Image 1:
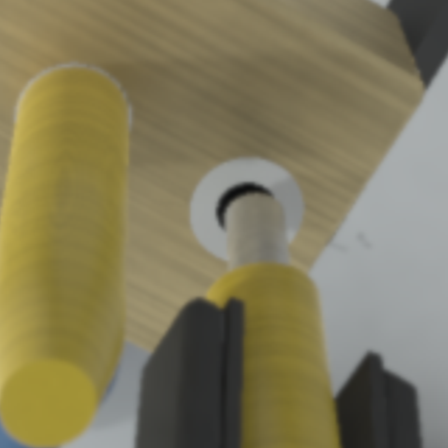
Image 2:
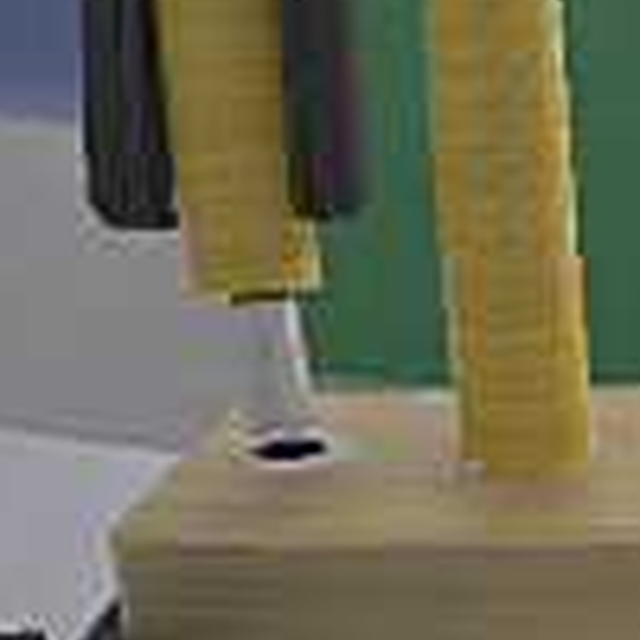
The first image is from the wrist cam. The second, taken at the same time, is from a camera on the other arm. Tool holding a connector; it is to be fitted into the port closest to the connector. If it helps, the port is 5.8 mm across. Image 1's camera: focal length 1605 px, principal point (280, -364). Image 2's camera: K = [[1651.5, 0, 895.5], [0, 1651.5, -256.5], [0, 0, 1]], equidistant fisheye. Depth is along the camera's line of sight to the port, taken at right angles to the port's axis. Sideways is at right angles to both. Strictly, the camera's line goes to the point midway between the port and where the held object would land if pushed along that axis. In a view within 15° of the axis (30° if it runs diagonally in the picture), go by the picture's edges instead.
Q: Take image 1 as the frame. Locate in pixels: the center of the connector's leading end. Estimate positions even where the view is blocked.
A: (254, 209)
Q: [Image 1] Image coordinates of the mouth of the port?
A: (246, 210)
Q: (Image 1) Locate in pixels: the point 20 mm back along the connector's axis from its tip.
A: (269, 394)
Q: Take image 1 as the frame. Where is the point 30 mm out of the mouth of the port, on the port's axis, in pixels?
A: (272, 421)
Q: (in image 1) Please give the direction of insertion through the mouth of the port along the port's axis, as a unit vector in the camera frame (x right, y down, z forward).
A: [-0.08, -0.17, 0.98]
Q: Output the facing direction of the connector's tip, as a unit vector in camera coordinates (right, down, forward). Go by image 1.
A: [-0.08, -0.42, 0.90]
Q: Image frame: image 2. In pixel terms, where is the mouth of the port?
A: (289, 449)
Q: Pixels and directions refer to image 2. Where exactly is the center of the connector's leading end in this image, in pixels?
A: (283, 434)
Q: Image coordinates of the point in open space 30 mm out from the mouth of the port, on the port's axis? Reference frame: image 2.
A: (252, 64)
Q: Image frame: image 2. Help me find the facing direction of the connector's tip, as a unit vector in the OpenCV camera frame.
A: [0.21, 0.93, -0.30]
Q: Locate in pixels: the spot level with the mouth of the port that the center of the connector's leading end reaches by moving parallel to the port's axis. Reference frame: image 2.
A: (286, 454)
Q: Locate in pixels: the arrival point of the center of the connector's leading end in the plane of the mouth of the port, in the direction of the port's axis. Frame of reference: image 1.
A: (253, 200)
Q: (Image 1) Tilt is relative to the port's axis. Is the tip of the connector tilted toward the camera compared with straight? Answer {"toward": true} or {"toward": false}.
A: {"toward": true}
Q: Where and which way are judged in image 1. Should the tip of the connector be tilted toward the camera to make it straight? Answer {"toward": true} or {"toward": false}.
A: {"toward": false}
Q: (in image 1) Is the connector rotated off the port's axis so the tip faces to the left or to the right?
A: Right
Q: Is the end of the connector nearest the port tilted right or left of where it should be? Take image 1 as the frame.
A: right
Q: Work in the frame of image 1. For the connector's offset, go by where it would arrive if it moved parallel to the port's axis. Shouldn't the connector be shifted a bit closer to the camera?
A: No
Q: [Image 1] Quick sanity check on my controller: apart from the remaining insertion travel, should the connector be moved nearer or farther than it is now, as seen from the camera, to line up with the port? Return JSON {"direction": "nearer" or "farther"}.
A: {"direction": "farther"}
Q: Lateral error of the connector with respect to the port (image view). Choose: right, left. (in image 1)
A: Right
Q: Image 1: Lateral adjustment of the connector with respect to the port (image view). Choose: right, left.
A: Left
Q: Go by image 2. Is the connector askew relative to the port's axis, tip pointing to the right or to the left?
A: Right
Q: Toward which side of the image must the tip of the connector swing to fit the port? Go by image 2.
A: Left
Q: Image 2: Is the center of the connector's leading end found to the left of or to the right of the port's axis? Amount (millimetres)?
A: 0 mm
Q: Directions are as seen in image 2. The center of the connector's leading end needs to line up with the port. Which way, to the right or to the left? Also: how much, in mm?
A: 0 mm
